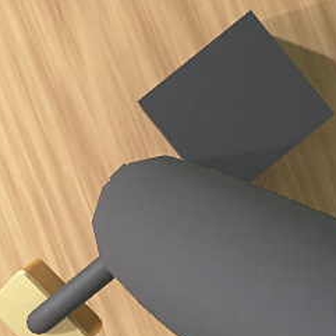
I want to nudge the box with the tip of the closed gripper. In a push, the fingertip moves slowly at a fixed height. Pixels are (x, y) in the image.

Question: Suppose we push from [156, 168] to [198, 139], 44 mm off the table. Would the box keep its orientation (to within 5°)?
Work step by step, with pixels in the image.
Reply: In the image, it goes mostly right.
The center of mass is at [234, 112].
The push's line passes through the center of mass.
Pushing right, through the center of mass, slides it with almost no turn.
Answer: Yes.
